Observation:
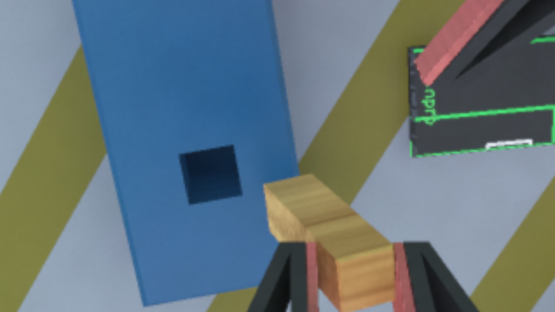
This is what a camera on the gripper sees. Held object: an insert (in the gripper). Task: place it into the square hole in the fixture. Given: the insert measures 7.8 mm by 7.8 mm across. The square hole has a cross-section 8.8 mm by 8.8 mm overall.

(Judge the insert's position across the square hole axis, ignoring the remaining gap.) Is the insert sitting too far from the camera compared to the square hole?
Yes
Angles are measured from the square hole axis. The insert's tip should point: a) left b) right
b
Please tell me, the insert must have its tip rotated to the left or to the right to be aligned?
To the right.
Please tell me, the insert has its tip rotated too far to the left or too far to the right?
Too far to the left.
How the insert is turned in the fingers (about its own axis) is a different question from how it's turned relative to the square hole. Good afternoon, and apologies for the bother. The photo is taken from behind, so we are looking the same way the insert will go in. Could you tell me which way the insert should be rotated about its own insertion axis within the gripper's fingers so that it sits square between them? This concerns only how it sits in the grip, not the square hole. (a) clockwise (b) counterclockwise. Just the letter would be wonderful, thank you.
a
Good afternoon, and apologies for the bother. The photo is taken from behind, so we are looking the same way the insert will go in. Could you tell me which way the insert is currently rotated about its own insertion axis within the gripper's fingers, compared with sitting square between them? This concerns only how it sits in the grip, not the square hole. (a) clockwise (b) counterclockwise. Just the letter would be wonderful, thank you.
b
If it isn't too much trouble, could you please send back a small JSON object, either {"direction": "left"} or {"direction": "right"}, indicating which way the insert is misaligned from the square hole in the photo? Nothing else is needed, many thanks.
{"direction": "right"}
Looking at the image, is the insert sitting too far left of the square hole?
No
